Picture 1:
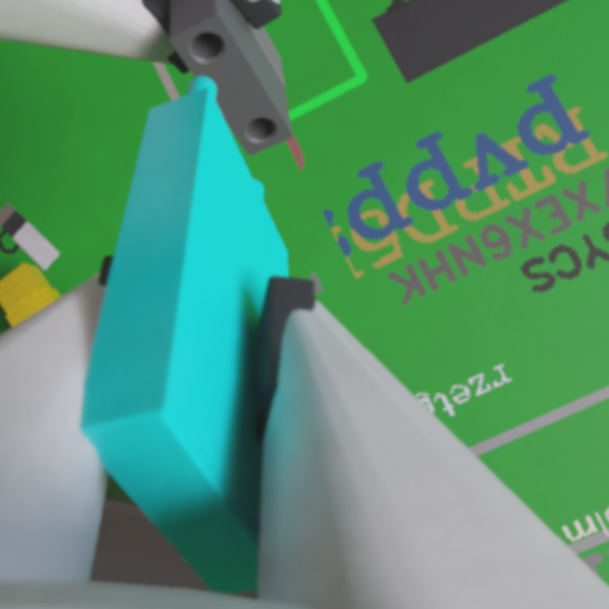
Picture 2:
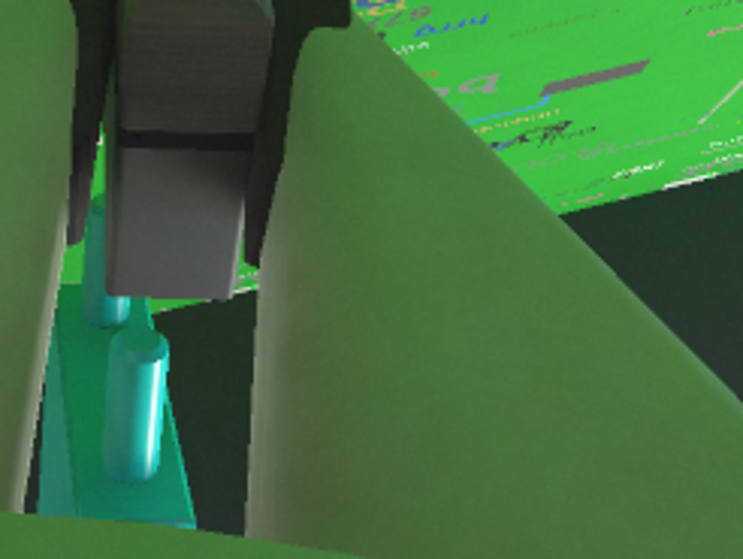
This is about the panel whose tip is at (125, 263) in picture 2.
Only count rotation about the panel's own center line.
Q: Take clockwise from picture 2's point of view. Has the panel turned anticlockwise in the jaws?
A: no
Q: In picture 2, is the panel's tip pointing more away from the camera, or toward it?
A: toward
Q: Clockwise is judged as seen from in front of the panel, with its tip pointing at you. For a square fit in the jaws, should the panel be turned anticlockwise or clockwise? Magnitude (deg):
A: 30° anticlockwise
